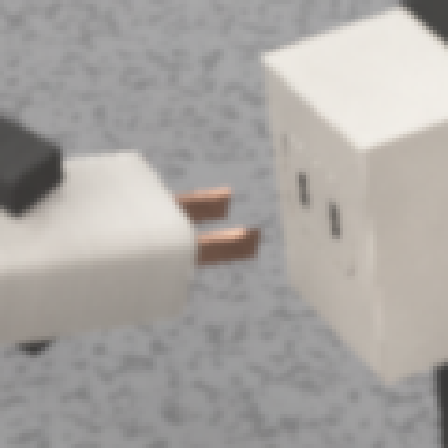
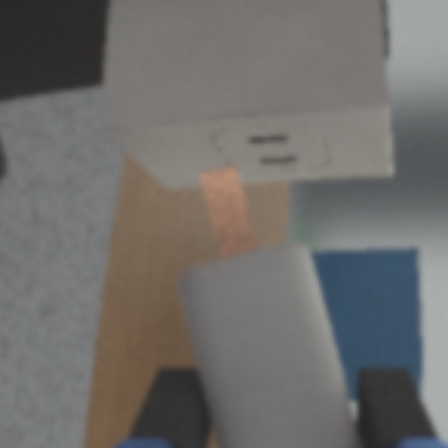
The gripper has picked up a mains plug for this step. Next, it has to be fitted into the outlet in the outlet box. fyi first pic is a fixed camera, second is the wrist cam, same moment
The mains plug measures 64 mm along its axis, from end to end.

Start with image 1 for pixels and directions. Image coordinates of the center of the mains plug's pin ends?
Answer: [243, 223]

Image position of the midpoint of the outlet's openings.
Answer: [318, 204]

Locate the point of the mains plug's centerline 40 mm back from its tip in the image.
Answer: [51, 250]

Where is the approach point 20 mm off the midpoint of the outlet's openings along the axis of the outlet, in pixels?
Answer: [223, 239]

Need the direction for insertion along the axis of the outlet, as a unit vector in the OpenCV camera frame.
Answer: [0.84, -0.34, 0.42]

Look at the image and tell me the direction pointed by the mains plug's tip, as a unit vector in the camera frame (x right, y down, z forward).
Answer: [0.81, -0.15, 0.57]

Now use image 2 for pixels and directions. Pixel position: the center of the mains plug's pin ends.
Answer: [220, 181]

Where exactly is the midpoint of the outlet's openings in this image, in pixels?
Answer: [273, 150]

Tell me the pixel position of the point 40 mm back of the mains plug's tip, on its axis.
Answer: [276, 393]

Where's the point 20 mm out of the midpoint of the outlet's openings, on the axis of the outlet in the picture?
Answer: [274, 246]

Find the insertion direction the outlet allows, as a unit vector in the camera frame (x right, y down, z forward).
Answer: [-0.01, -1.00, 0.10]

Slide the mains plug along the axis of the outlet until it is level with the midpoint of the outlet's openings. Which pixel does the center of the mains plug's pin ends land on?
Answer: [221, 129]

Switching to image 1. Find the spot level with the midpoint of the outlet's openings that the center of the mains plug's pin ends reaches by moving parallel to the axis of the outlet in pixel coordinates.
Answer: [290, 206]

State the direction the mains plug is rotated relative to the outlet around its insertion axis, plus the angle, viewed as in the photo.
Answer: clockwise, 9°

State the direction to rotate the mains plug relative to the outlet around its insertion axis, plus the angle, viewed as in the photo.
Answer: counterclockwise, 9°

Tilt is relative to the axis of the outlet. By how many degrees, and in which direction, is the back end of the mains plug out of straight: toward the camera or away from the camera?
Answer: 9°, toward the camera

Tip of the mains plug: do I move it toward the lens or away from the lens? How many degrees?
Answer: Toward the lens, 9°

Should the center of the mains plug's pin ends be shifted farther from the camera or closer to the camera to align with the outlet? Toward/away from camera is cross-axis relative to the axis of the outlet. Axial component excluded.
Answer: closer

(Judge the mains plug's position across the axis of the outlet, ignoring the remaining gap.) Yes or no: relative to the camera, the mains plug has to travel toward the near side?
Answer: Yes

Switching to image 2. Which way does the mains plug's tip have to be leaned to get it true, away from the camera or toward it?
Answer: Toward

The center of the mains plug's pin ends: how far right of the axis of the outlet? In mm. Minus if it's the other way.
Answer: -10.0

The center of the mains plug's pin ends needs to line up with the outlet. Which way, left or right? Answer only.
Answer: right
